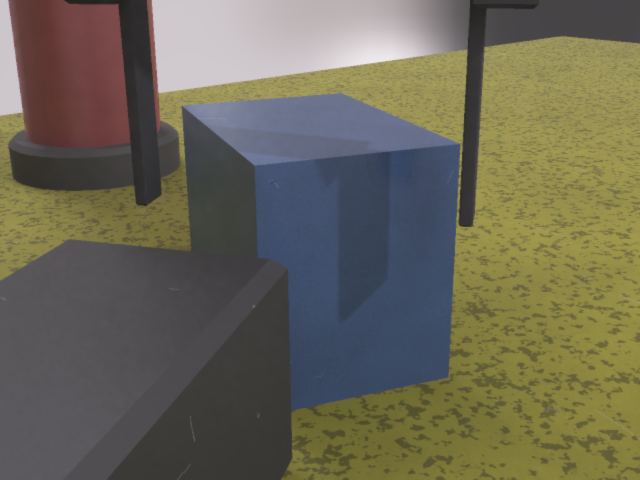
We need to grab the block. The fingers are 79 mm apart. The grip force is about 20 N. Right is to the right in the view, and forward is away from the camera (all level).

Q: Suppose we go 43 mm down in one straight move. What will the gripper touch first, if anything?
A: Nothing
